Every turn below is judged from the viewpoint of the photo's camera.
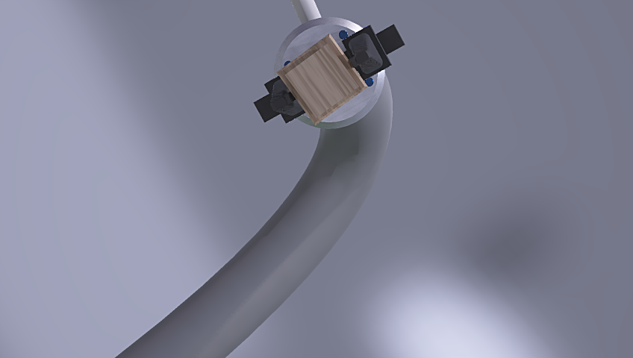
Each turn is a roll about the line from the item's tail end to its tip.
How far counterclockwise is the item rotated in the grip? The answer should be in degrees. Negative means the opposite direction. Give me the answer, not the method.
7
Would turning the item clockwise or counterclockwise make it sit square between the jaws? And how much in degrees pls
clockwise, 7°
